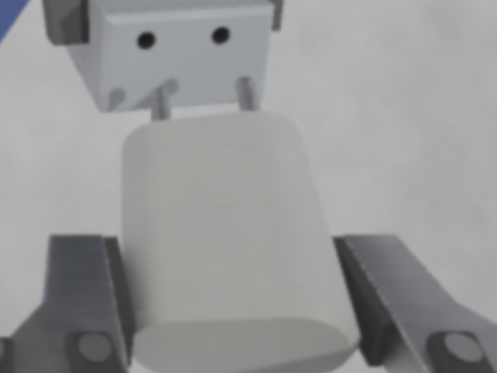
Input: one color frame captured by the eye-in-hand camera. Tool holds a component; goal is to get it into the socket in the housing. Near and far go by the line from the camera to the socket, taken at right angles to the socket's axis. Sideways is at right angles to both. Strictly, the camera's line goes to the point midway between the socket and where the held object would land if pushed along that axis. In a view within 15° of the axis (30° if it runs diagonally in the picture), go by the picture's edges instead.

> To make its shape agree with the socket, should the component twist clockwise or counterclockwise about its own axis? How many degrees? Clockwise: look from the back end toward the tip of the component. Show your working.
Across its tip, its midline runs from (150, 93) to (254, 80)
Matched to the socket, that would run from (150, 82) to (253, 92)
So it's rolled about 17° counterclockwise
Answer: clockwise, 17 deg
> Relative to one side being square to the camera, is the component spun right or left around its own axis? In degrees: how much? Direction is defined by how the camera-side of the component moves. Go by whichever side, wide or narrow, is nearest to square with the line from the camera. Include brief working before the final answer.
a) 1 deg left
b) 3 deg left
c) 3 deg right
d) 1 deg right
Across its tip, its midline runs from (150, 93) to (254, 80)
Square to the camera, that would run from (150, 91) to (254, 83)
So it's rolled about 3° left
Answer: b
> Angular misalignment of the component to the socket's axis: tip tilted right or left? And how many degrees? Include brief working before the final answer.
Tip at (201, 87)
50 mm back along its center line: (228, 283)
If it were straight, that would be at (325, 236)
The difference has a component of 106.9 px left
At about 5.98 px/mm, that's 106.9 / 5.98 = 17.9 mm
Its back end leans asin(17.9 / 50) = 21° that way, so its tip points right
Answer: right, 21 deg
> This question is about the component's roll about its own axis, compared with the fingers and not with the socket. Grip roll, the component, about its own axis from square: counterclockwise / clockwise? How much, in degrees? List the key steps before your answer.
Across its tip, its midline runs from (150, 93) to (254, 80)
Square in the fingers, that would run from (150, 82) to (253, 92)
So it's rolled about 17° counterclockwise
Answer: counterclockwise, 17 deg
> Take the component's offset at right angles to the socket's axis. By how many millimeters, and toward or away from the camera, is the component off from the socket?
4.6 mm away from the camera.
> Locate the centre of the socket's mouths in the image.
(183, 38)
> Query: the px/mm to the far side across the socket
3.5
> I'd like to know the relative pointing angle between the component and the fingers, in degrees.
13 deg
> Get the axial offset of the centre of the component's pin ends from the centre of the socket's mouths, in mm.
12.8 mm
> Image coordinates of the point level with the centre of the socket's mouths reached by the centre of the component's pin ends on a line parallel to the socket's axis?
(180, 62)
